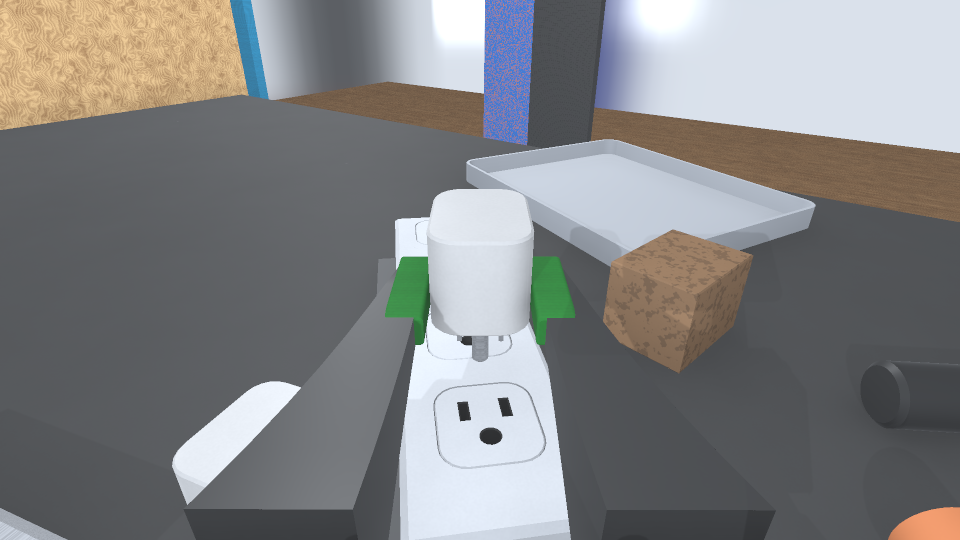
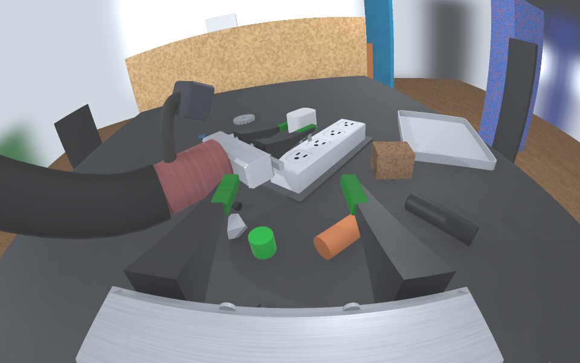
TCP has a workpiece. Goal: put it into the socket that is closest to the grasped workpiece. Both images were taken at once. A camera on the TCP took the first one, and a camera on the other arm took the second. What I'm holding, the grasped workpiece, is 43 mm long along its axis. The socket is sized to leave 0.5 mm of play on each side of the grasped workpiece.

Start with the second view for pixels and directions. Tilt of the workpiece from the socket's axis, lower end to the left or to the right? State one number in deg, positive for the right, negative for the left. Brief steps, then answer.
Lower end at (304, 141)
30 mm back along its center line: (302, 121)
If it were straight, that would be at (302, 121)
The difference has a component of 0.1 px to the left
At about 0.75 px/mm, that's 0.1 / 0.75 = 0.1 mm
Its top leans asin(0.1 / 30) = 0° that way
=> 0
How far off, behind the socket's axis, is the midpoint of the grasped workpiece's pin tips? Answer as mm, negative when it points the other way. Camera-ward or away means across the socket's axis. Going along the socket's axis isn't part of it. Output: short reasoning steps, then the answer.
The second view: lower end at (304, 141), socket at (299, 156)
The first view: lower end at (480, 345), socket at (487, 421)
Let g be the gap along the axis, d the offset away from the second view's camera, and s the offset to the right in the second view
s ≈ 8.5 mm
In the second view it looks 20.3 mm out along the axis: 0.88 g + 0.47 d - 0.01 s = 20.3
In the first view it looks -2.6 mm across the axis (right is positive): -0.77 d + 0.63 s = -2.6
Solving: g = 17.6 mm, d = 10.3 mm
=> 10.3
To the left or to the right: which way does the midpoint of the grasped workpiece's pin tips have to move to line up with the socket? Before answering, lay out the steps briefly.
Lower end at (304, 141), socket at (299, 156)
Gap along the axis ≈ 17.5 mm
Pushed straight in, it lands at (305, 152)
Its miss has a component of 6.0 px to the right
Scale that way ≈ 0.71 px/mm
Offset = 6.0 / 0.71 = 8.5 mm
=> left
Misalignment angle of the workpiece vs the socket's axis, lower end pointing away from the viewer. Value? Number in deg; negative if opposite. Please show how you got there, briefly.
If it were straight, the workpiece would be seen about 65° from end-on
It's seen about 65° from end-on
Its top leans 65 - 65 = 0°
=> 0
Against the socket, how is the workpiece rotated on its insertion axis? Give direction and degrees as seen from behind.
Clockwise 9°
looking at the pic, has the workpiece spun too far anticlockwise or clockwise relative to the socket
clockwise
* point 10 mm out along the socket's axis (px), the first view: (487, 395)
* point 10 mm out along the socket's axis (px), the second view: (298, 150)
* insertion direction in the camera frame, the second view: [0.11, 0.83, 0.55]
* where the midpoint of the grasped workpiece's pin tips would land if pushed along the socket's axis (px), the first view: (479, 390)
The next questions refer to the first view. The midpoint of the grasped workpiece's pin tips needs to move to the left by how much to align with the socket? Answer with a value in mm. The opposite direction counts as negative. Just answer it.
-2.5
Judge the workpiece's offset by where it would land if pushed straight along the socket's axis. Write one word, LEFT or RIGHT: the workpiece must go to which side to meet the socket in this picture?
RIGHT
